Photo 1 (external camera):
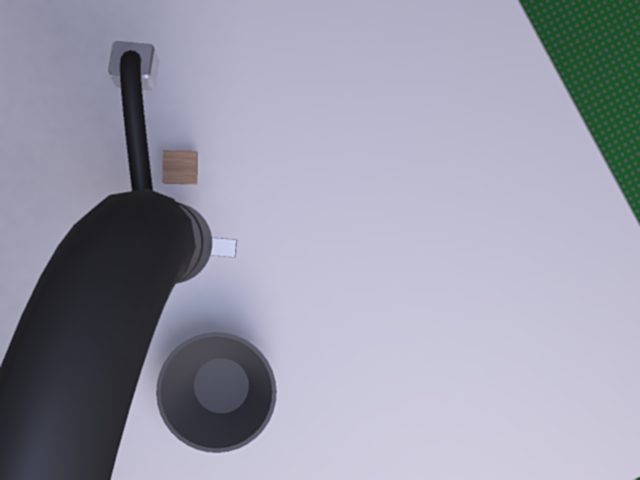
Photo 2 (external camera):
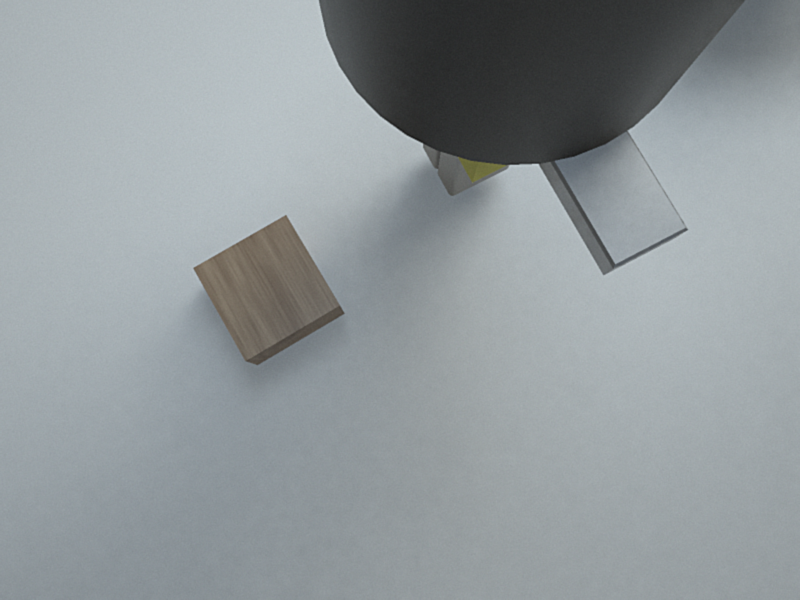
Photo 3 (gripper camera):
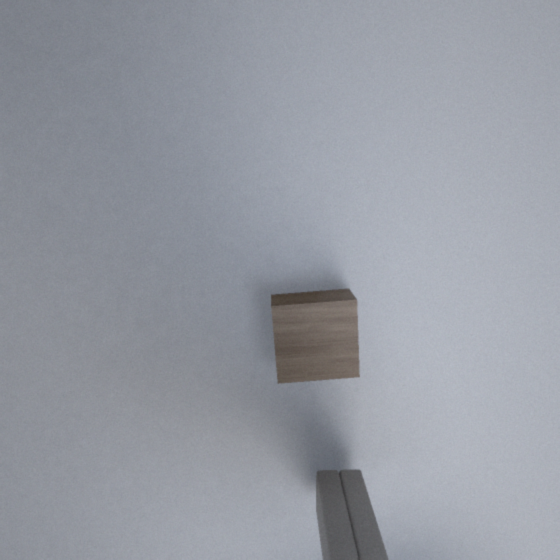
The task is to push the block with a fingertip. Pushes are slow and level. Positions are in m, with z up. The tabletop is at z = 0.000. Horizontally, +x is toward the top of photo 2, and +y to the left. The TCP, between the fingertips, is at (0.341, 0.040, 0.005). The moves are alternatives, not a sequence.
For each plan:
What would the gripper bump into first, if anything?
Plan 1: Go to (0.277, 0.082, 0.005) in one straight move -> The block
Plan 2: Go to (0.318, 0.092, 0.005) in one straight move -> The block
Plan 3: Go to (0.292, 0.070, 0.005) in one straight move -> The block
